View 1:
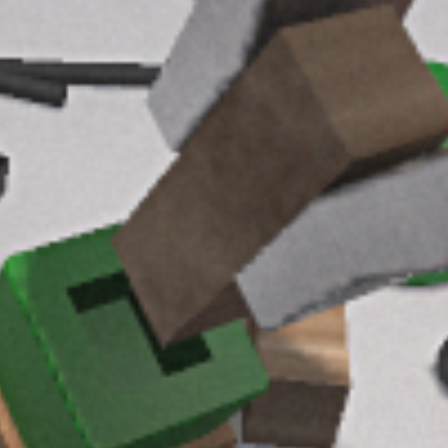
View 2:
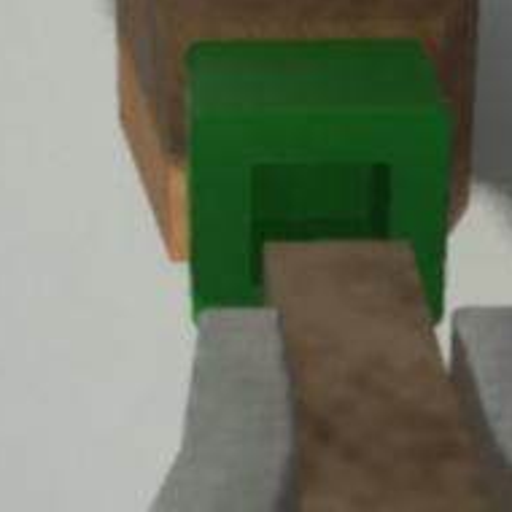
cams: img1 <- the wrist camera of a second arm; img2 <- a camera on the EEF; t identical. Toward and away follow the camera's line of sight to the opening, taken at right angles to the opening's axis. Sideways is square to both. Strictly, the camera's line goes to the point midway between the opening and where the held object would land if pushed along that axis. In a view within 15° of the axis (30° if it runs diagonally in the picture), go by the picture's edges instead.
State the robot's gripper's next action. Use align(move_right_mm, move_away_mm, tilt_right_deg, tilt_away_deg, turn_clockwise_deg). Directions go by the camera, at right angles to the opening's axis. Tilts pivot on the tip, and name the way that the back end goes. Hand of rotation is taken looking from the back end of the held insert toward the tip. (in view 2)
align(0.1, 0.0, 0, 0, 0)

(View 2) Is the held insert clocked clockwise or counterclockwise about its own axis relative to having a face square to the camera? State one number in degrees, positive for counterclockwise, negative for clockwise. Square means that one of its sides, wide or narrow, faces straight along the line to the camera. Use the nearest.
-11
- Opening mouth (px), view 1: (140, 324)
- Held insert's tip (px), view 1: (185, 276)
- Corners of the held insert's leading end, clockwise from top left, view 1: (109, 239), (207, 209), (259, 311), (162, 347)
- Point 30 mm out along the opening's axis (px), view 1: (249, 210)
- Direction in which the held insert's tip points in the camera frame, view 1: [-0.34, 0.49, 0.80]
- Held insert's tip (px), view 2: (334, 303)
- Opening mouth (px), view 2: (319, 225)
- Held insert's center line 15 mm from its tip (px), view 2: (355, 406)
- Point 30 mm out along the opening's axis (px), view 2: (359, 418)
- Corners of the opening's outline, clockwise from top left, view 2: (250, 164), (391, 162), (387, 284), (250, 285)
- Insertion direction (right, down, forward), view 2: [0.03, -0.32, 0.95]
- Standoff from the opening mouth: 13.7 mm
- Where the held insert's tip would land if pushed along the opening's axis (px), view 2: (318, 225)
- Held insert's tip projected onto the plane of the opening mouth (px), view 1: (140, 323)
